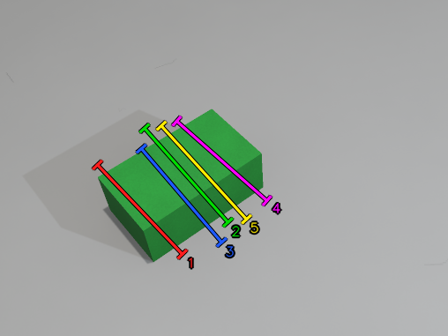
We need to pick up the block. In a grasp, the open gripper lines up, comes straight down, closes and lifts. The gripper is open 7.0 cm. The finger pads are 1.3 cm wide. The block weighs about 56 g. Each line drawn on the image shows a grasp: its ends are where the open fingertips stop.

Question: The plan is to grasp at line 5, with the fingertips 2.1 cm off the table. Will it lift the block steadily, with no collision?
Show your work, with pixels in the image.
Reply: Open fingertips: (161, 125) and (246, 219)
Way in: clear.
The fingers overlap it by 0.5 cm from their tips.
Width at the pads: 3.7 cm
Once gripped, the pads press on it head-on.
Weight: about 56 g
Center of mass: (183, 182), 0.8 cm horizontally from the middle of where it's gripped
The pads can hold that.
Answer: Yes.
